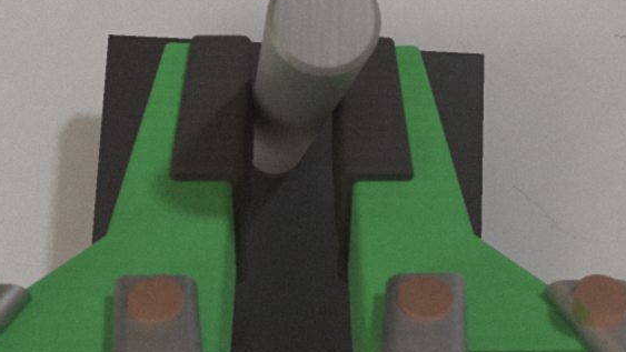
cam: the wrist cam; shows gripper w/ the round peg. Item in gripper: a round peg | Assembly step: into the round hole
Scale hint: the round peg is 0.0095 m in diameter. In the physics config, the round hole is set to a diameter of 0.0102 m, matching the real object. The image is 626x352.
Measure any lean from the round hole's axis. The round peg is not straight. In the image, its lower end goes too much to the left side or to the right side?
left
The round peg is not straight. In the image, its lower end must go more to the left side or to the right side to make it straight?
right
